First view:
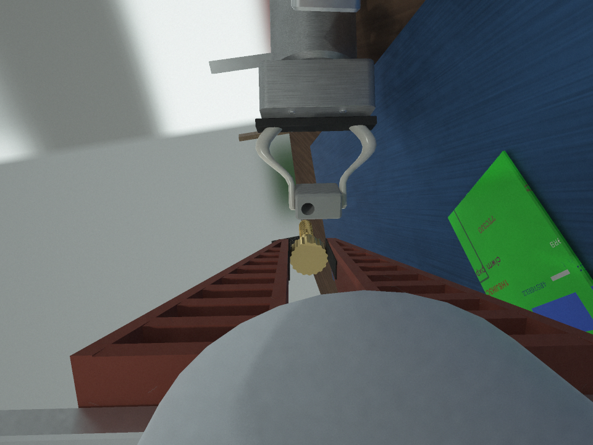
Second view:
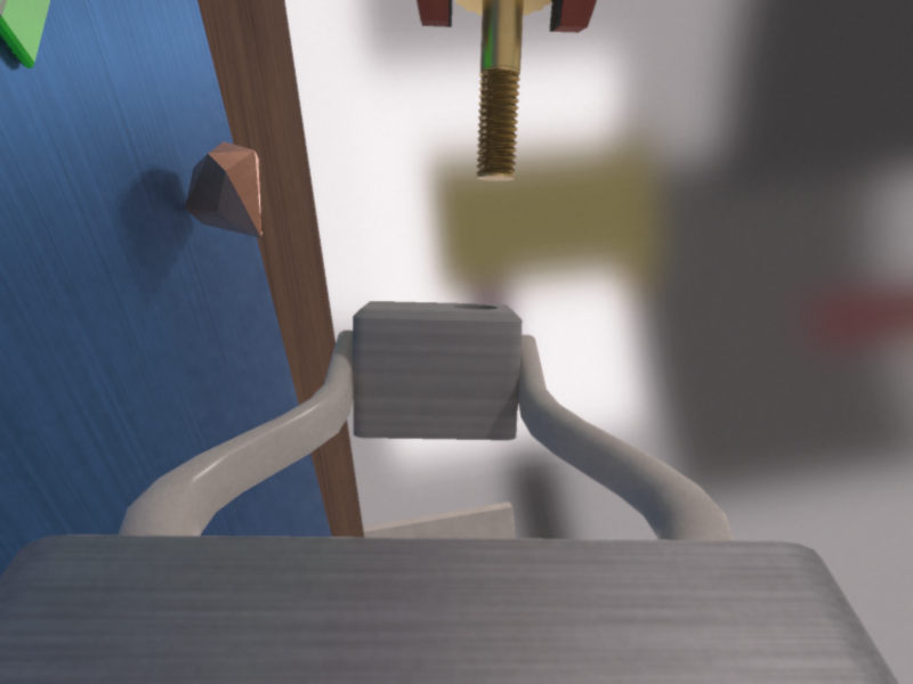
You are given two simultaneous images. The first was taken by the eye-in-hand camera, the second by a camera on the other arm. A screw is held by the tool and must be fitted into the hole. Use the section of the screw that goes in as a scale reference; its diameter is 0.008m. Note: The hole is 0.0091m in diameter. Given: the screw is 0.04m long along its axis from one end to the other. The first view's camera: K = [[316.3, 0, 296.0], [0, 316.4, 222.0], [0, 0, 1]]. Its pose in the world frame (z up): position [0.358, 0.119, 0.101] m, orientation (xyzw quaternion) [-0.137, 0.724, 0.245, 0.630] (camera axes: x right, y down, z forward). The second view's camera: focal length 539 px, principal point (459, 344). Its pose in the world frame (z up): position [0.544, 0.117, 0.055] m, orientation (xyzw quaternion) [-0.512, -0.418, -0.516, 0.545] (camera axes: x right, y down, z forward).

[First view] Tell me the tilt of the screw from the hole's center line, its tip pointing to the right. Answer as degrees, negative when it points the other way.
0.0
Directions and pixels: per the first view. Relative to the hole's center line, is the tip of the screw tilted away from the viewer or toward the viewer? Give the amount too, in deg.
0.0°
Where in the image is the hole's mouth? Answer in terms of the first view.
(307, 209)
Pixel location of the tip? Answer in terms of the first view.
(305, 225)
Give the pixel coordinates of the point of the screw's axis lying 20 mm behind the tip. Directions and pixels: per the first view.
(306, 240)
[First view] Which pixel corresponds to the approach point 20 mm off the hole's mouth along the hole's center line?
(309, 221)
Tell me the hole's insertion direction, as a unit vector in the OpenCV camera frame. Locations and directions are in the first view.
[-0.02, -0.42, 0.91]
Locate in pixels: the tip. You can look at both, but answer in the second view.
(495, 178)
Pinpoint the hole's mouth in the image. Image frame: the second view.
(475, 306)
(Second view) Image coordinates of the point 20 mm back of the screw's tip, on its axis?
(500, 69)
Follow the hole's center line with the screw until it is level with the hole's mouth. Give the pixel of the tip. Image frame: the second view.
(490, 307)
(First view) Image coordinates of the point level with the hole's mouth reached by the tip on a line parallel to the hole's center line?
(303, 209)
